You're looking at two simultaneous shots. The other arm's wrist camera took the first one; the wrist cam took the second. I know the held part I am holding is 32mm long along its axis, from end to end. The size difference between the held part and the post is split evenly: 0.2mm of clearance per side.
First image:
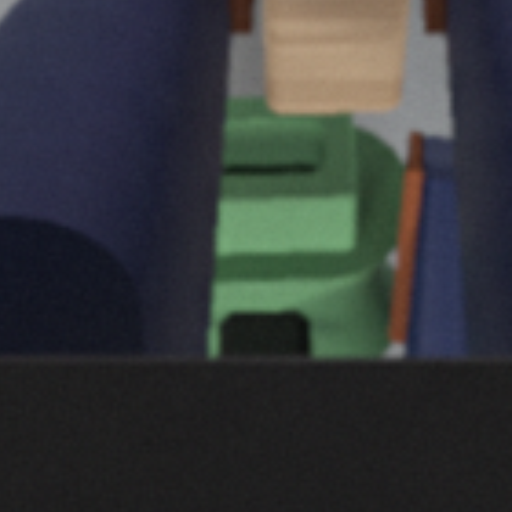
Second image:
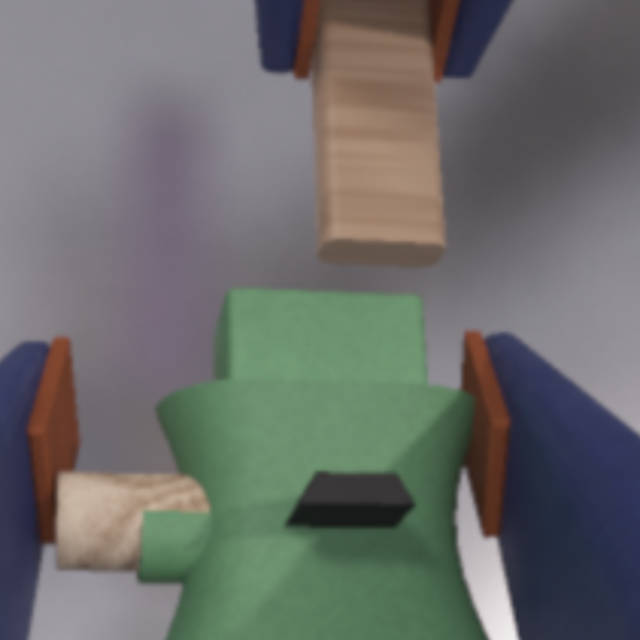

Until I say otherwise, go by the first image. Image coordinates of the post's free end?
[333, 85]
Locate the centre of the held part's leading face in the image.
[258, 147]
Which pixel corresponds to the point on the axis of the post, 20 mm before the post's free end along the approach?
[331, 196]
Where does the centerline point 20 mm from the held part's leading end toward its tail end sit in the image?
[263, 249]
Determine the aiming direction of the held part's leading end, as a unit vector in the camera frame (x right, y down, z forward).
[0.01, -0.64, -0.77]
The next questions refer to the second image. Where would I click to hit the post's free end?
[381, 253]
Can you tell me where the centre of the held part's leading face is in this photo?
[315, 314]
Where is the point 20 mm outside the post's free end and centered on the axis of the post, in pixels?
[390, 452]
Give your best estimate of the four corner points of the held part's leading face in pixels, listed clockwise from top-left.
[227, 286], [424, 293], [395, 340], [213, 334]
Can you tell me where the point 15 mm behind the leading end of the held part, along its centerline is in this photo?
[321, 470]
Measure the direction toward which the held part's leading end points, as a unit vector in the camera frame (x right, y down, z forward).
[-0.02, -0.95, 0.33]
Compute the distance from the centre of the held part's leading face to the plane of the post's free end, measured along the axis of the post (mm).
7
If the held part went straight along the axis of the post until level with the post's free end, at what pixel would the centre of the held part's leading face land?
[313, 242]
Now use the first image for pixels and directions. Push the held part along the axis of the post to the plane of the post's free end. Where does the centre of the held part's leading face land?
[256, 104]
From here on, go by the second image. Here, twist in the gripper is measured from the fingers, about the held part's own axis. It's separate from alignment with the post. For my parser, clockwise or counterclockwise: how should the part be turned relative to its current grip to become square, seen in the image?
counterclockwise
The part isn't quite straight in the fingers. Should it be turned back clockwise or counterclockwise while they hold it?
It should be turned back counterclockwise, 9 degrees.
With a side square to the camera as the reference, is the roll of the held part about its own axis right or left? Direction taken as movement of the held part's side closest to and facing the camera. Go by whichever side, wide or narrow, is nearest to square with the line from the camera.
right
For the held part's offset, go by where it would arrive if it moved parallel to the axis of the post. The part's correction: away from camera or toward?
Away from the camera.
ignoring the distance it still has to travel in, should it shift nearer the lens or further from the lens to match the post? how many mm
further from the lens, 3 mm
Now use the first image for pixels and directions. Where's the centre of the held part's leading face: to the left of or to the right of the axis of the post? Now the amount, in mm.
7 mm left
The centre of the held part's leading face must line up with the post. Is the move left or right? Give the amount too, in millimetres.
7 mm right
